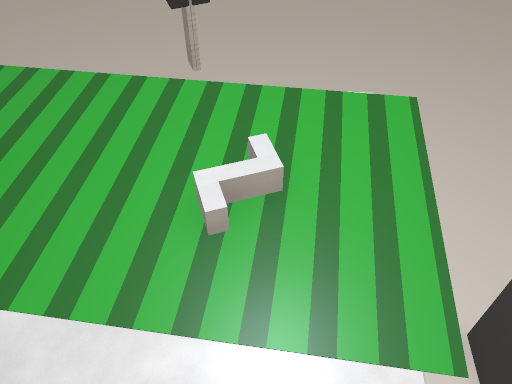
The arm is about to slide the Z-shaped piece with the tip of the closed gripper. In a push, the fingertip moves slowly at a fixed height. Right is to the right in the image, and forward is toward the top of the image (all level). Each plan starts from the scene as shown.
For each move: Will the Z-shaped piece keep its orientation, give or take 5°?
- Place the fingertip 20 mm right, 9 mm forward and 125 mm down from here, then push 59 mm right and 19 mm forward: No
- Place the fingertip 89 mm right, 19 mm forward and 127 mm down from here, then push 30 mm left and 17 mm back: Yes
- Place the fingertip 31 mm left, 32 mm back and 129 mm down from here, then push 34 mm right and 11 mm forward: Yes
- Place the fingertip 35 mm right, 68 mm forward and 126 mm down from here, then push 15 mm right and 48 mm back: No
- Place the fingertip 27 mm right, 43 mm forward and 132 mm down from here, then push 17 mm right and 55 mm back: No
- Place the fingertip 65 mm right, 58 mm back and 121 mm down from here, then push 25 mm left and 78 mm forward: No
